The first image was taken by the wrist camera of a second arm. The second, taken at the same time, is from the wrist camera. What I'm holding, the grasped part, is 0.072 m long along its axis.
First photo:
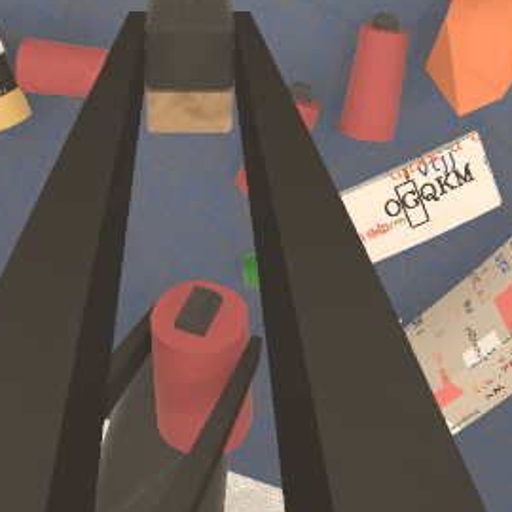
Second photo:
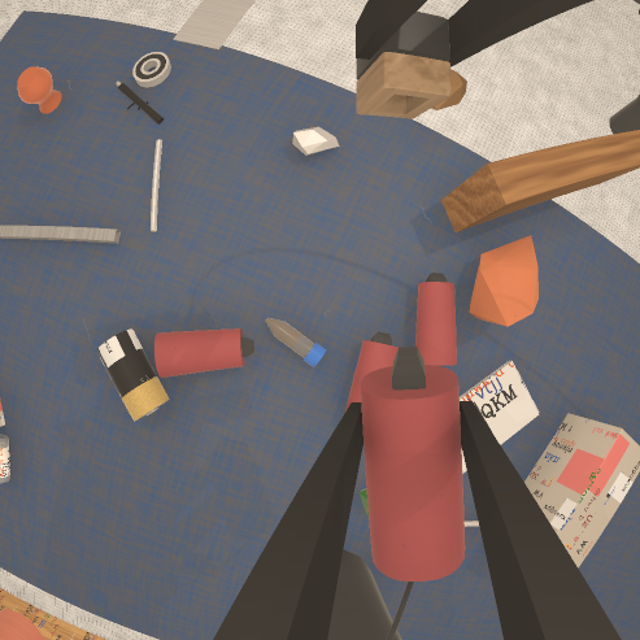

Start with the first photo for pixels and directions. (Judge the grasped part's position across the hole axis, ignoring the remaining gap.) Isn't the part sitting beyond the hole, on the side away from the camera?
Yes

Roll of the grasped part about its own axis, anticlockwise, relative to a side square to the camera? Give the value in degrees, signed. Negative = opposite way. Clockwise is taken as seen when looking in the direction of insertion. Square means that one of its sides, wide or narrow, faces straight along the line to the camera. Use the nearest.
25

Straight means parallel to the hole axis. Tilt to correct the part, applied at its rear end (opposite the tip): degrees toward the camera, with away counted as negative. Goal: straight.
2°

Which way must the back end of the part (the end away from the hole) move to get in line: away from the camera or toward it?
Toward it

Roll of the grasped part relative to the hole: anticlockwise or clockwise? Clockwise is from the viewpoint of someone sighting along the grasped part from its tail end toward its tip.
Anticlockwise

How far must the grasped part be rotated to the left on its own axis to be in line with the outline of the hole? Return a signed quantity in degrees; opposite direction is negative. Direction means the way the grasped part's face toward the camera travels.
-24

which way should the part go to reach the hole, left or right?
left

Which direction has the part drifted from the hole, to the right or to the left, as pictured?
It has drifted to the right.

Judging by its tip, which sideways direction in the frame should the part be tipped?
Right

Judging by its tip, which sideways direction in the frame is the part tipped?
Left
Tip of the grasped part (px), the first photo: (198, 297)
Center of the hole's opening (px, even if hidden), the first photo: (189, 105)
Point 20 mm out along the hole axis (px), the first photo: (189, 178)
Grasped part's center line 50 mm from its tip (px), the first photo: (203, 387)
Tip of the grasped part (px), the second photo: (407, 351)
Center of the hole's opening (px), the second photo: (400, 104)
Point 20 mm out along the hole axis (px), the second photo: (401, 177)
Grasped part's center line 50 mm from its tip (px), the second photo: (415, 499)
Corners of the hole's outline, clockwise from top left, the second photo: (374, 111), (394, 94), (430, 98), (406, 114)
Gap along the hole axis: 66.7 mm
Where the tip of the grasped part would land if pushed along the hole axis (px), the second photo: (403, 110)
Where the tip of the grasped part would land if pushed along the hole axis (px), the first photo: (200, 97)

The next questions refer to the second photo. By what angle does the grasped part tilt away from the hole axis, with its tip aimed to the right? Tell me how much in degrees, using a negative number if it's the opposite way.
-2

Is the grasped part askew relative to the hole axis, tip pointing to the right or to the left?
Left
